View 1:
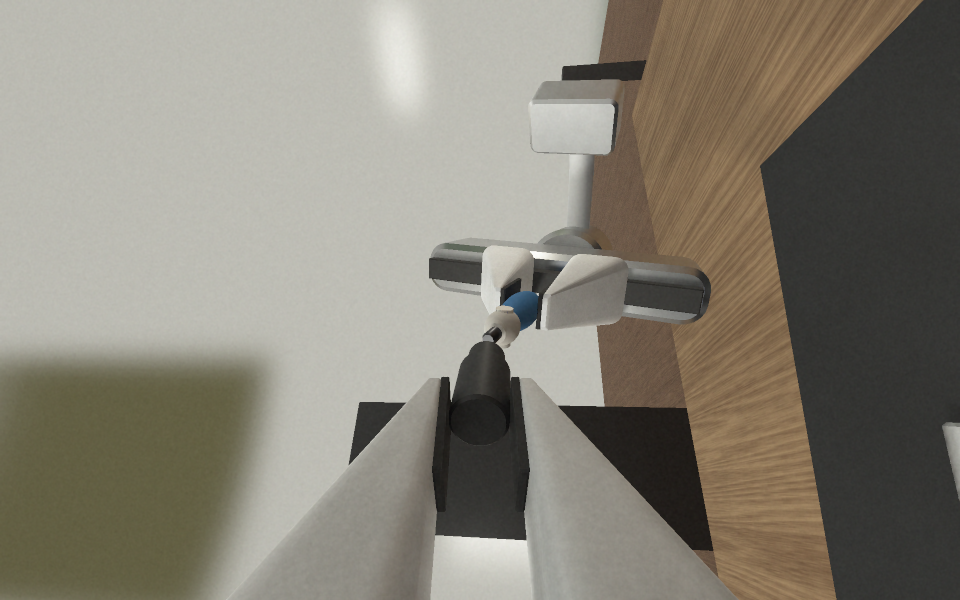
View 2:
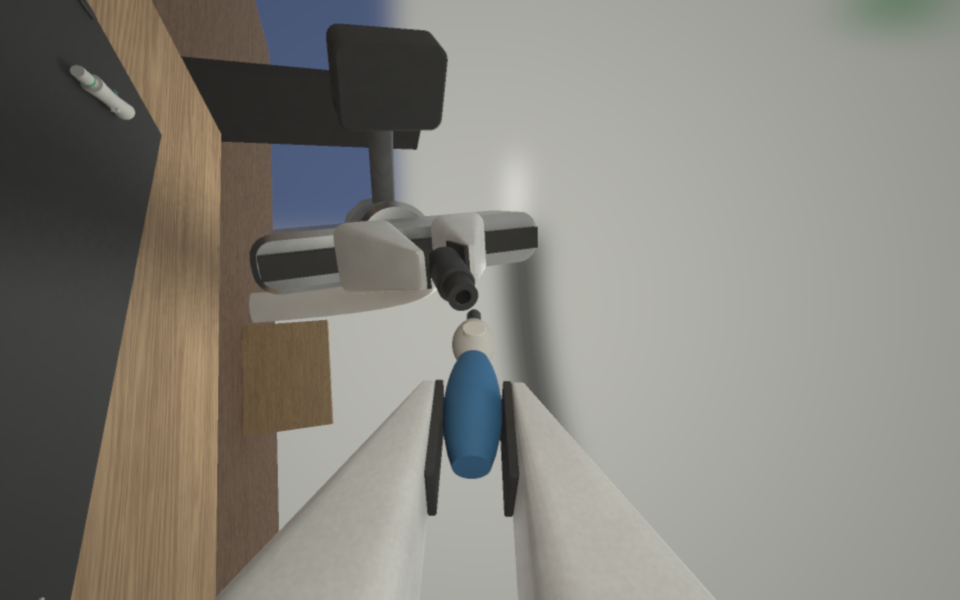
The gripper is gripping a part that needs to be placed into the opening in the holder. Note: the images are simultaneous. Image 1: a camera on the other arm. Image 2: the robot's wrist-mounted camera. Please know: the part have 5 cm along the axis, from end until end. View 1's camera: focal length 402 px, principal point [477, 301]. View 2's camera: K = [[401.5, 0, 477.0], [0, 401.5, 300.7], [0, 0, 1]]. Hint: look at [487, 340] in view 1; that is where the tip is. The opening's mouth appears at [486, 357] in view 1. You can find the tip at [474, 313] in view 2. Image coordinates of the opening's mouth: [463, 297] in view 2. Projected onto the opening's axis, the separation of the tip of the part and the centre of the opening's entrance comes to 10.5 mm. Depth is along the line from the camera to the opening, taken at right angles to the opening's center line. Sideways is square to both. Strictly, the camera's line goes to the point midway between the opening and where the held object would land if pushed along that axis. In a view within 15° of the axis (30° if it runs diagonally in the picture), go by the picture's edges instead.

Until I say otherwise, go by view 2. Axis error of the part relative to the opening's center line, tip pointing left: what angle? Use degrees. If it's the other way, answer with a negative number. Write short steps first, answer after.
Tip at [474, 313]
30 mm back along its center line: [472, 390]
If it were straight, that would be at [512, 378]
The difference has a component of 40.4 px left
At about 4.34 px/mm, that's 40.4 / 4.34 = 9.3 mm
Its tail end leans asin(9.3 / 30) = 18° that way, so its tip points right
Final answer: -18
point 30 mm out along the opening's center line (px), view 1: [492, 315]
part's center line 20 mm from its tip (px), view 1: [508, 321]
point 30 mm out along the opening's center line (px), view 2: [495, 352]
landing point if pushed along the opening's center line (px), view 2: [464, 297]
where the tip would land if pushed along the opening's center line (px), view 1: [485, 357]
